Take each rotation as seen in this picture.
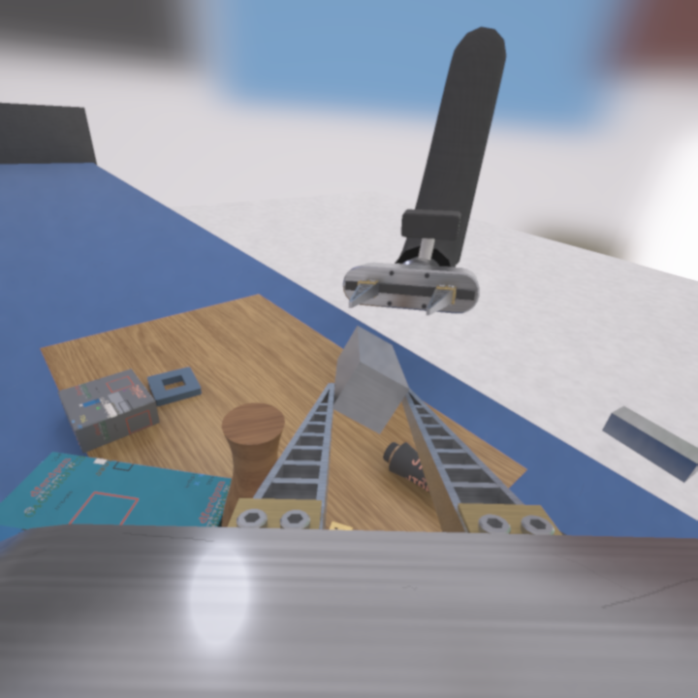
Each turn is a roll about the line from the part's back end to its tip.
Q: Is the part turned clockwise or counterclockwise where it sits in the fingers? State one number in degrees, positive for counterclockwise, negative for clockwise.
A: -28.5

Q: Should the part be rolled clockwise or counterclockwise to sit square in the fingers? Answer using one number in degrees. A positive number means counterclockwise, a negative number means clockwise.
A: 28.5
